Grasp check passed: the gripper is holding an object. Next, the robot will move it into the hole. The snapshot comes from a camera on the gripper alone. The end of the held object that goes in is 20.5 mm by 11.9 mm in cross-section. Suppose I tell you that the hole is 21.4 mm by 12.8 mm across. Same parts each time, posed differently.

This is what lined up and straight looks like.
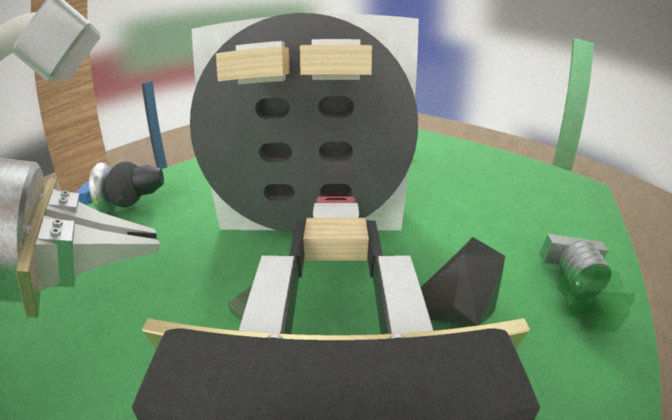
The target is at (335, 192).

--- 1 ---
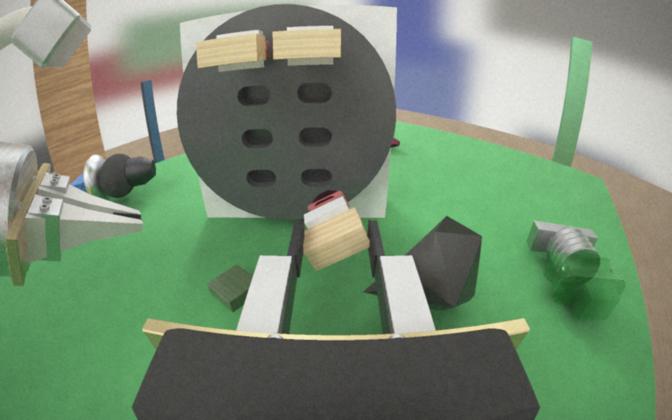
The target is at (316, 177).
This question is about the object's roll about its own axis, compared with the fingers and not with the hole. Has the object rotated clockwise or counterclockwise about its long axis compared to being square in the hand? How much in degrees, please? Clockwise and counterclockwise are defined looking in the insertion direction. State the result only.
Counterclockwise, 25°

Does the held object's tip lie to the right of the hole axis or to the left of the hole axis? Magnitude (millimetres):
Right, 7.2 mm

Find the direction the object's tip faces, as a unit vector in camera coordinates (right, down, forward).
[-0.14, -0.48, 0.87]

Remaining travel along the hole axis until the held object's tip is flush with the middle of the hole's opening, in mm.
11.6 mm

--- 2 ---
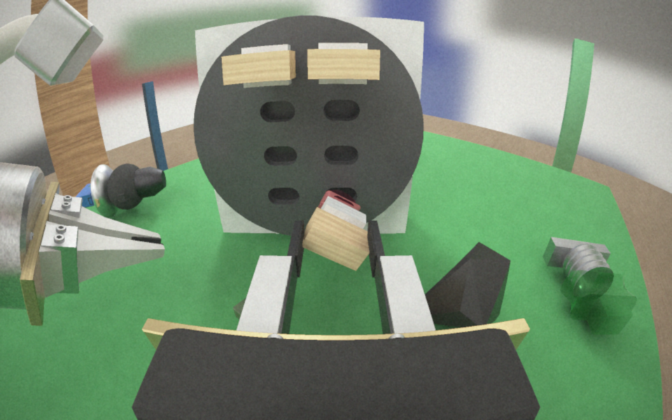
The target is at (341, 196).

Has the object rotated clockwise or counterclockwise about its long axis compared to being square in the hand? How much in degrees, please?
Clockwise, 27°

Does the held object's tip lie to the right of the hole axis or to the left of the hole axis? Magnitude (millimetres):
Right, 0.2 mm

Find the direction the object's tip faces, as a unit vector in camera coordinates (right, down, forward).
[0.07, -0.49, 0.87]

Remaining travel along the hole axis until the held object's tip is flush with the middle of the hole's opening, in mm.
2.6 mm

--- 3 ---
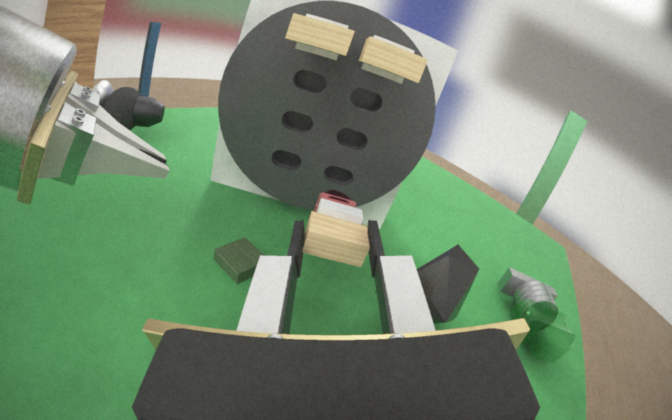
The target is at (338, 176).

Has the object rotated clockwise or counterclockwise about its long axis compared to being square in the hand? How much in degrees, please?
Clockwise, 18°

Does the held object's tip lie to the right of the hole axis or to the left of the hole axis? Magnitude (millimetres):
Left, 1.9 mm

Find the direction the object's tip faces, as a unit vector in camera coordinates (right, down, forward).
[0.00, -0.49, 0.87]

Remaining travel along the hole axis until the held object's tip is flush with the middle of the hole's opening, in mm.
20.0 mm

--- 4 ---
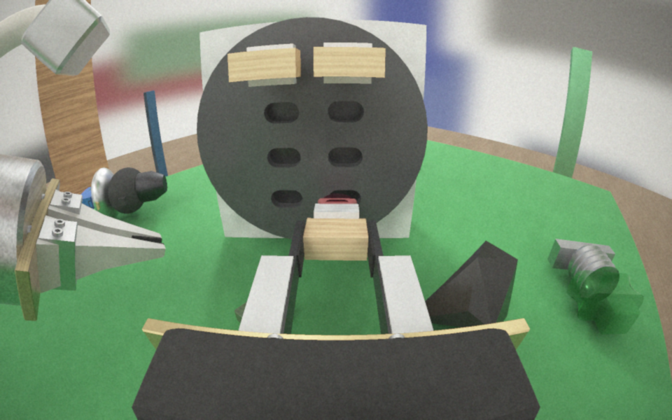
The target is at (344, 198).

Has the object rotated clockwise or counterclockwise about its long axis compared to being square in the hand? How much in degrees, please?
0°

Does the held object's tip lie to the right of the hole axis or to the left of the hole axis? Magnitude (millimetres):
Left, 4.7 mm

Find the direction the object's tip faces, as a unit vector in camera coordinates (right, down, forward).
[0.02, -0.46, 0.89]

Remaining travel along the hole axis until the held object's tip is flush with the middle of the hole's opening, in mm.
0.3 mm

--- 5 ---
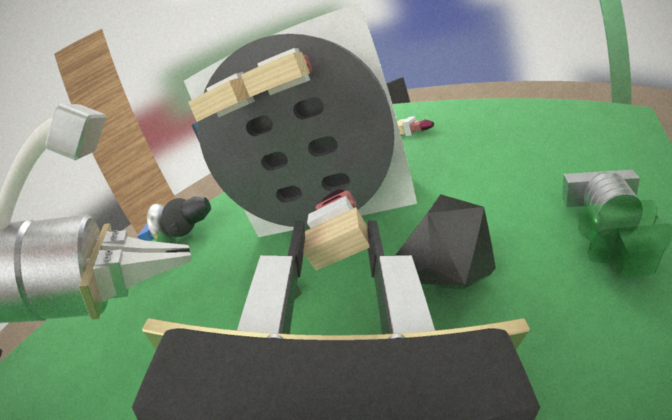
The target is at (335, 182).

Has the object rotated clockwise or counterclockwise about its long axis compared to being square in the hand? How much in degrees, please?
Counterclockwise, 29°

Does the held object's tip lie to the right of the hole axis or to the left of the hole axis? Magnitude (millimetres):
Right, 2.7 mm

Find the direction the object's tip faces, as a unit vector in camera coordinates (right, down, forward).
[0.00, -0.49, 0.87]

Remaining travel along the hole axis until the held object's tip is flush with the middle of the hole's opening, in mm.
22.9 mm

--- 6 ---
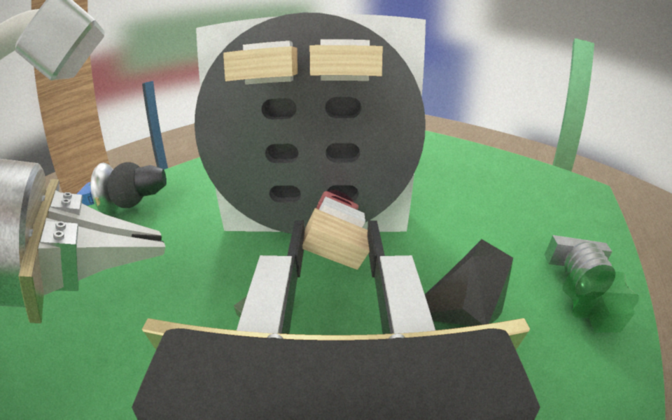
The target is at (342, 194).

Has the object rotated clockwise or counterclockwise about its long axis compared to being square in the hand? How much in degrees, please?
Clockwise, 25°

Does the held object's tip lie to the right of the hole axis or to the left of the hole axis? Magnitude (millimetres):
Left, 2.5 mm

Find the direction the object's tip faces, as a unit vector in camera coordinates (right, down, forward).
[0.04, -0.49, 0.87]

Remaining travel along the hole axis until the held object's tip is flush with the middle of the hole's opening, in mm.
2.5 mm

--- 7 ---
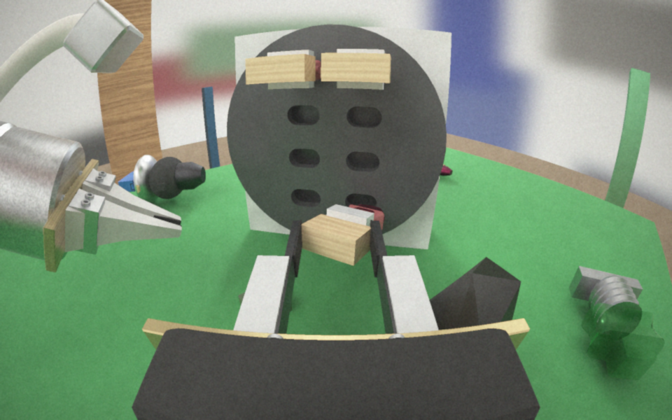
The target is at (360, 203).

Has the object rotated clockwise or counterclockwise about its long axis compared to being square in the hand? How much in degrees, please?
Clockwise, 3°

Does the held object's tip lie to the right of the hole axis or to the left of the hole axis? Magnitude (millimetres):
Right, 10.0 mm

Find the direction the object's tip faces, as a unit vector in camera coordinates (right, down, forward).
[0.51, -0.27, 0.82]

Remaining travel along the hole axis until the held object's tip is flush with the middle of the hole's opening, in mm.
6.5 mm
